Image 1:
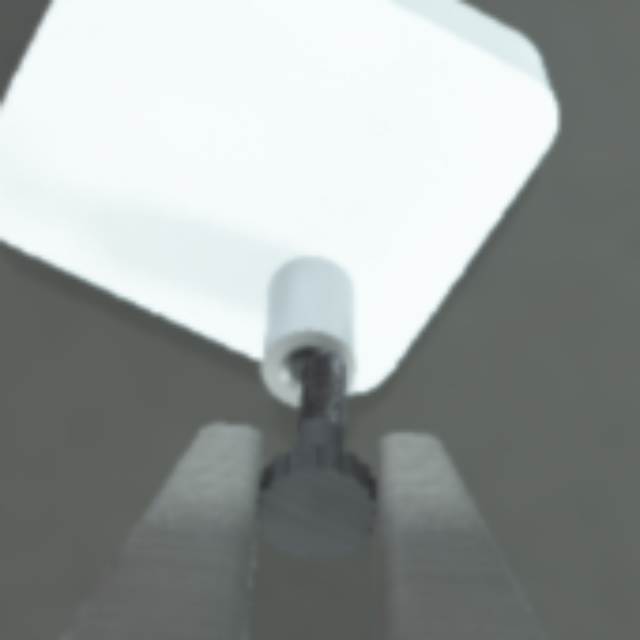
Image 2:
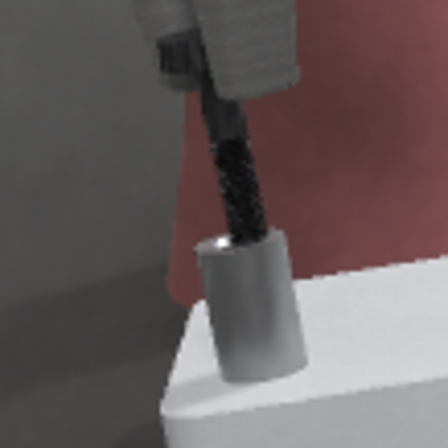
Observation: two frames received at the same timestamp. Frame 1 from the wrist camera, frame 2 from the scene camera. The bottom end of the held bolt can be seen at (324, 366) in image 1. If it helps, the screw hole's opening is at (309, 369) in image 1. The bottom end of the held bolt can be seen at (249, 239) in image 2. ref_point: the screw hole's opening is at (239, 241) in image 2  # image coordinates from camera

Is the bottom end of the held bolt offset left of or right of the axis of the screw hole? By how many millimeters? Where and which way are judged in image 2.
Right, 1.0 mm
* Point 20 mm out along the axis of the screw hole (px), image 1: (305, 516)
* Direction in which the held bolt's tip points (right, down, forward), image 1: [0.04, -0.48, 0.88]
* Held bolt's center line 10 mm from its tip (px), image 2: (228, 136)
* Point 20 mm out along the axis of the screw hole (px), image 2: (199, 34)
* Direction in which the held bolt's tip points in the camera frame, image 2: [0.16, 0.94, 0.29]
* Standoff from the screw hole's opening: 0.2 mm
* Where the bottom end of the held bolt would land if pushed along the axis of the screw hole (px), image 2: (250, 241)
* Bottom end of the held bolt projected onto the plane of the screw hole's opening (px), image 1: (324, 365)
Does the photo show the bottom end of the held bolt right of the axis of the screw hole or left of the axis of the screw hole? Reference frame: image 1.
Right
